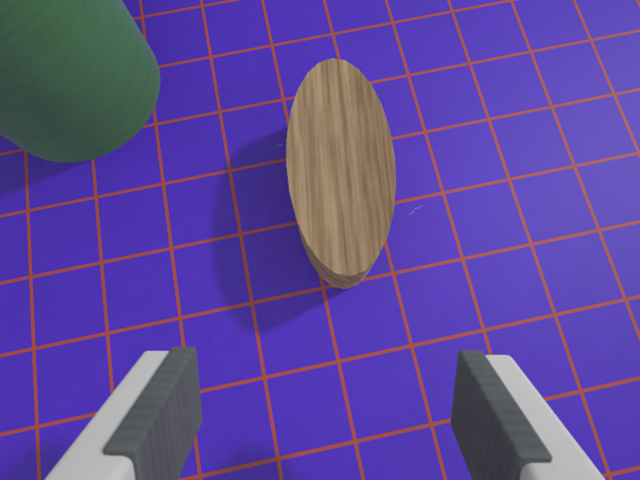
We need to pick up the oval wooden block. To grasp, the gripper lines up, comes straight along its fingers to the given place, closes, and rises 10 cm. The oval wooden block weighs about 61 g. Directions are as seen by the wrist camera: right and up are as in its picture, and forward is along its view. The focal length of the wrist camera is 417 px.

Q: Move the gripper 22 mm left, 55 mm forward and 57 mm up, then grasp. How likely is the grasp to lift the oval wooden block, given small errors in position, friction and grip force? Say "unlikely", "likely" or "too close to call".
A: unlikely
